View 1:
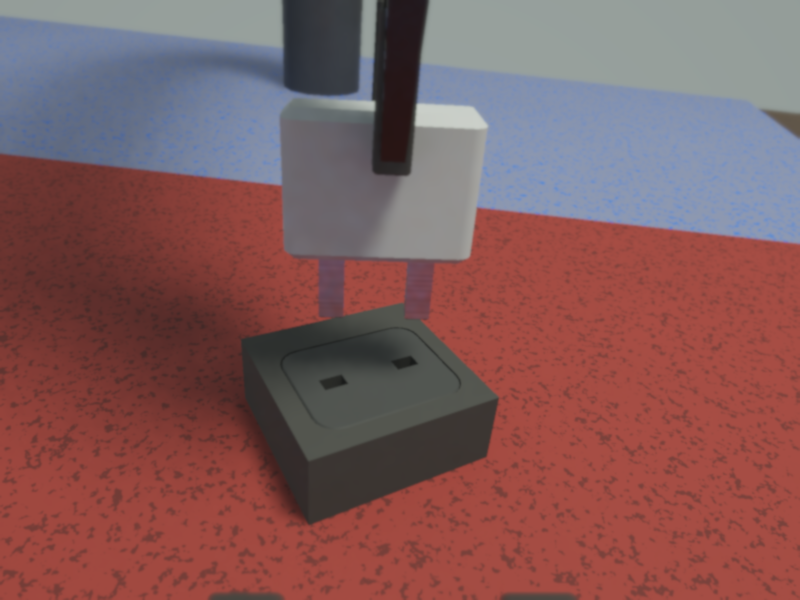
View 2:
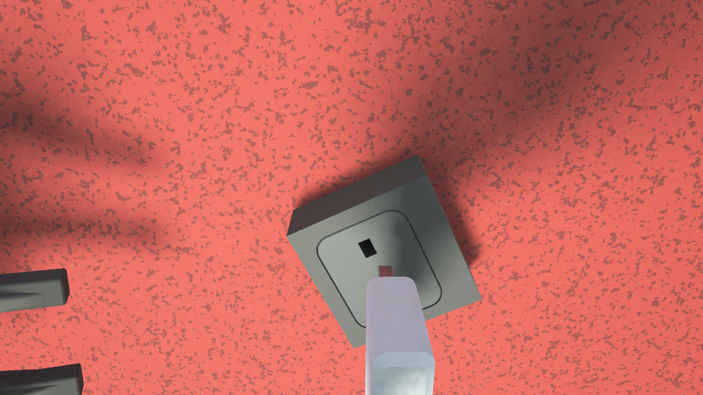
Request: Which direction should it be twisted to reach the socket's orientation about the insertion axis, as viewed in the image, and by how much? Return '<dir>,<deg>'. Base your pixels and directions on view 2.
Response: counterclockwise,25.8
